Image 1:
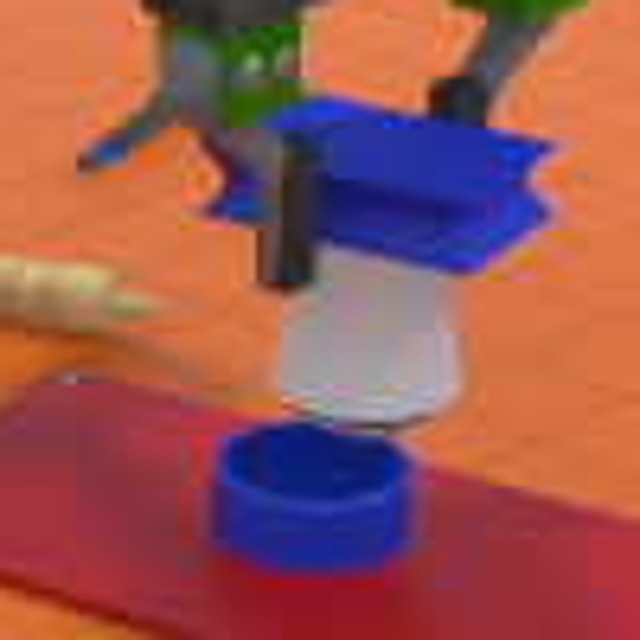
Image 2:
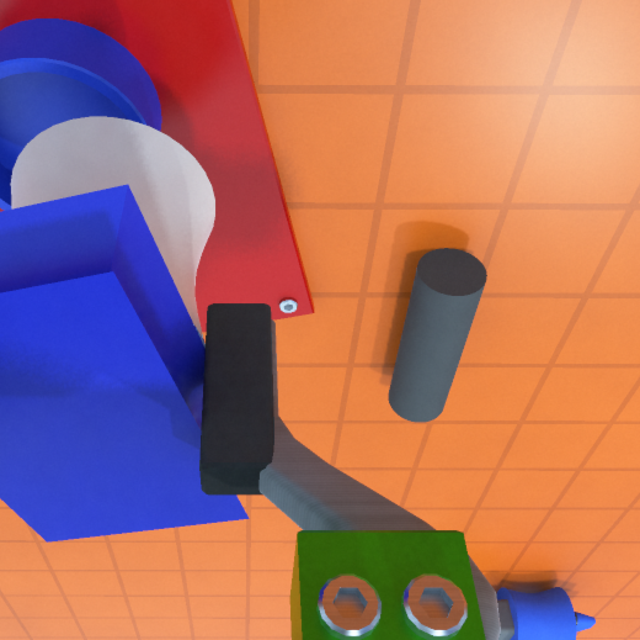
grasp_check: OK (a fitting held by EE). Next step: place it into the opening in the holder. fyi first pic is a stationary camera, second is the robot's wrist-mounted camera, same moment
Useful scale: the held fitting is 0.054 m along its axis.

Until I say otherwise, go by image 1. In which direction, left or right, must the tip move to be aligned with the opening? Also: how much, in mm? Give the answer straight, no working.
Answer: left, 8.7 mm
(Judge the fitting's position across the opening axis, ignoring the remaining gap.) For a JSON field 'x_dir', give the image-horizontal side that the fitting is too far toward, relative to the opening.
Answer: right
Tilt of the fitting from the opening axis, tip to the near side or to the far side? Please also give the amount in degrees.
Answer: 0°
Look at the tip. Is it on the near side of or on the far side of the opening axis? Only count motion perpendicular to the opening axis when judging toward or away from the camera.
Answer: far side
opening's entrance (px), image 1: (311, 461)
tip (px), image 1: (363, 421)
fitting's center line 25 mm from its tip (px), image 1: (368, 296)
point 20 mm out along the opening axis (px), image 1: (315, 361)
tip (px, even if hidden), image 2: (120, 174)
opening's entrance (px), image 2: (54, 154)
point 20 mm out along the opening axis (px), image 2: (33, 229)
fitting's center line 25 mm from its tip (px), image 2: (101, 276)
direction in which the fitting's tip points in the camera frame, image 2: [0.00, -0.77, 0.63]
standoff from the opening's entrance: 4.5 mm
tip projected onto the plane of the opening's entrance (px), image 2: (123, 159)
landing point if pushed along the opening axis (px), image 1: (362, 443)
